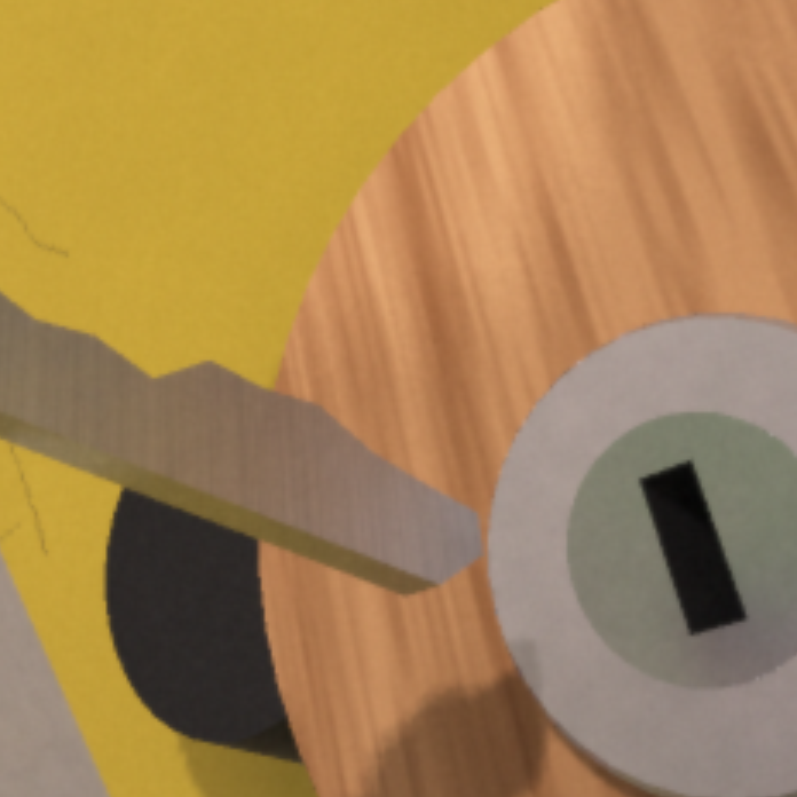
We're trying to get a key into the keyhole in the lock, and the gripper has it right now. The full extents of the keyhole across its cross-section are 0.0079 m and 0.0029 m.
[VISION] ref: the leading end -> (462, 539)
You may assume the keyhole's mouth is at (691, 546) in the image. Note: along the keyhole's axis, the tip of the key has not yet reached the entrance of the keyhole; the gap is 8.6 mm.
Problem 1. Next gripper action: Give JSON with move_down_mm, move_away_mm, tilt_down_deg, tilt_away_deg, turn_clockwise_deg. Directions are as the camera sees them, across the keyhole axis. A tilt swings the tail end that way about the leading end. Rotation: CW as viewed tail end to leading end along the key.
{"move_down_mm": -2.9, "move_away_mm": -4.8, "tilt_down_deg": 5, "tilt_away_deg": -5, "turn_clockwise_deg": -2}
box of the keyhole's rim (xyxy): [639, 459, 748, 636]
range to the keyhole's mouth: 9.1 cm
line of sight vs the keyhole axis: 36°
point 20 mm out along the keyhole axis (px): (375, 447)
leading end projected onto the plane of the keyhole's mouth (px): (587, 576)
